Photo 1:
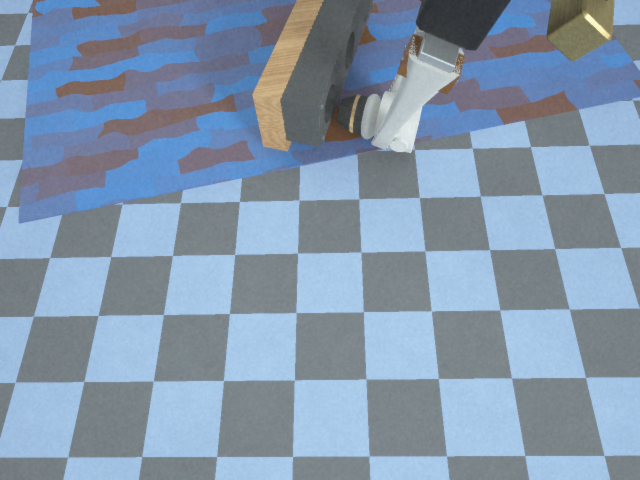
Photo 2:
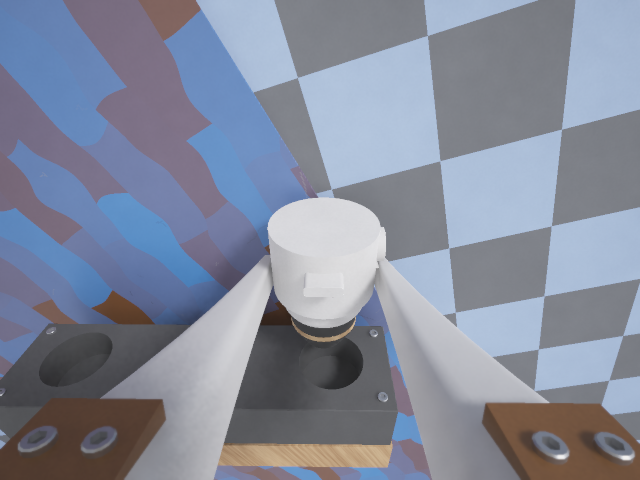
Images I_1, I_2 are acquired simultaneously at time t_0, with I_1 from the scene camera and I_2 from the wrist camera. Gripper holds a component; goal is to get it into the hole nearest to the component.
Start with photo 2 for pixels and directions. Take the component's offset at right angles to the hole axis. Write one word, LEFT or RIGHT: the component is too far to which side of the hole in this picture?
LEFT
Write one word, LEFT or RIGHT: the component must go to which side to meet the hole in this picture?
RIGHT
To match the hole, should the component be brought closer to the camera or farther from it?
Closer
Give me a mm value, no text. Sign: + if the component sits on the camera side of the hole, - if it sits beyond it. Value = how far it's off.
-10
